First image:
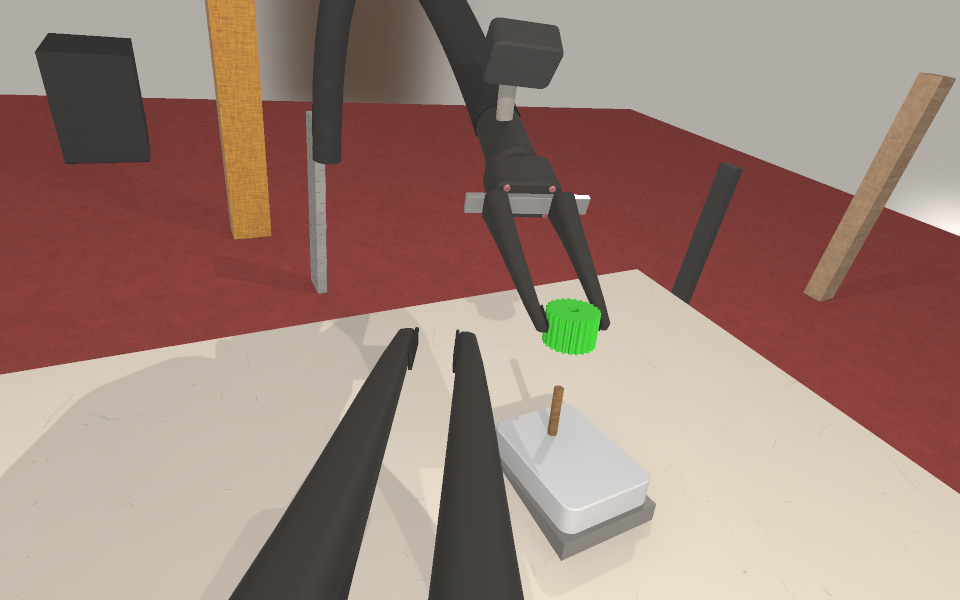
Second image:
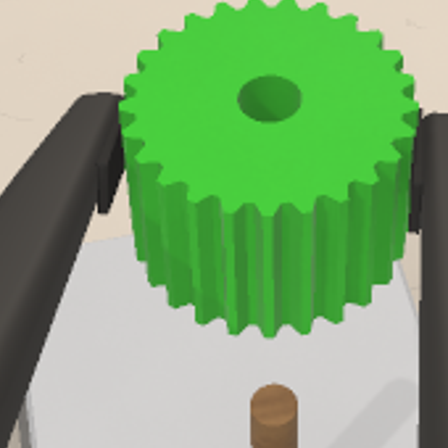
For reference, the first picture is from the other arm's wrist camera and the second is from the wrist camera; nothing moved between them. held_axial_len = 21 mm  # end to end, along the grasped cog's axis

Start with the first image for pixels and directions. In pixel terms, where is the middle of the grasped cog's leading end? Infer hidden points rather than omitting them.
[568, 341]
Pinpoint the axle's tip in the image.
[559, 388]
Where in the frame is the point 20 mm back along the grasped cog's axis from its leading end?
[573, 311]
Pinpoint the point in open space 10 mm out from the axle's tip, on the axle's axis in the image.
[561, 374]
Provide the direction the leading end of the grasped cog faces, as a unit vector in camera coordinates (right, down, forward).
[-0.07, 0.91, 0.41]
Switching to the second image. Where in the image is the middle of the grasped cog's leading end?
[271, 222]
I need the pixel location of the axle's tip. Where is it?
[273, 404]
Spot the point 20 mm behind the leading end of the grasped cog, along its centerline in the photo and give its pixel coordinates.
[269, 104]
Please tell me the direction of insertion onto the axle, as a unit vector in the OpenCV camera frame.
[-0.05, 0.72, 0.69]
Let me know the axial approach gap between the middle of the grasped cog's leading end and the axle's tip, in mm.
34.2 mm
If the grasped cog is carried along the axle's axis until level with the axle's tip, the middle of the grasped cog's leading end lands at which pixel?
[273, 387]
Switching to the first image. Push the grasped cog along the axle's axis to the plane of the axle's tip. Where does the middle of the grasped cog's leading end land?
[560, 390]
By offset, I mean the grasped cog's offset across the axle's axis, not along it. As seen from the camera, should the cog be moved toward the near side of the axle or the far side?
far
